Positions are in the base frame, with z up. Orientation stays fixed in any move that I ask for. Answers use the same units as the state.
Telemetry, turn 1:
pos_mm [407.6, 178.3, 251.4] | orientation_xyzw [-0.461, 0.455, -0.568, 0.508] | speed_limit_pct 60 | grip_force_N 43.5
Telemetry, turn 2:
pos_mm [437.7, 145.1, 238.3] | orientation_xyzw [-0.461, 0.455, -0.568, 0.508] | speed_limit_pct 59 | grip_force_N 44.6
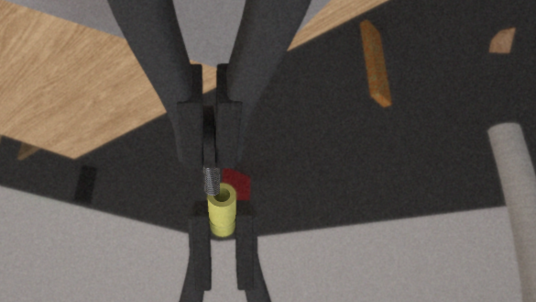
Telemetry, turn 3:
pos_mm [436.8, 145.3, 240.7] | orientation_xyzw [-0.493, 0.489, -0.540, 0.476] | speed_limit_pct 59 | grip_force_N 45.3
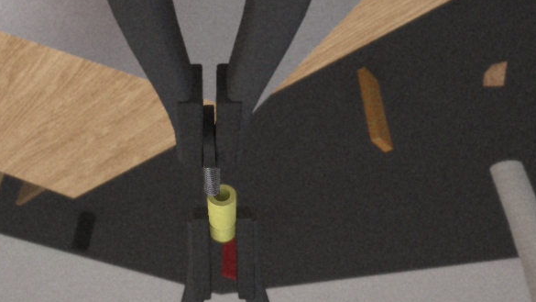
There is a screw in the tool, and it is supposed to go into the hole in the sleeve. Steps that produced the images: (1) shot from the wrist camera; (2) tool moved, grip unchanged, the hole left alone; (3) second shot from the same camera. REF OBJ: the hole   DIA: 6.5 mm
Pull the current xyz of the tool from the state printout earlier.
[436.8, 145.3, 240.7]

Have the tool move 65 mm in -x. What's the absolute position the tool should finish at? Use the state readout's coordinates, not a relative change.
[371.8, 145.3, 240.7]

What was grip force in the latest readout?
45.3 N

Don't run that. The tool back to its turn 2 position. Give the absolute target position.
[437.7, 145.1, 238.3]
